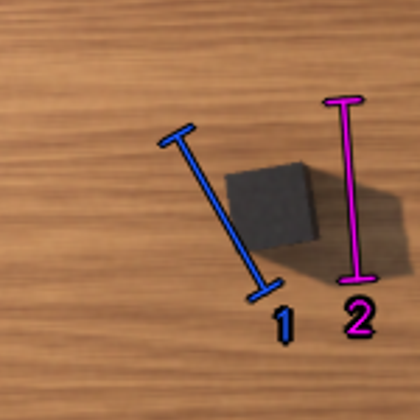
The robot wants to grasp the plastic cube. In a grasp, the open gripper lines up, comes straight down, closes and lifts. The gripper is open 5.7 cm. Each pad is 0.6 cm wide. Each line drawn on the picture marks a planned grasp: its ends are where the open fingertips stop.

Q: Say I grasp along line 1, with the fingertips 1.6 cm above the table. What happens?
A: It slips out as the fingers close.
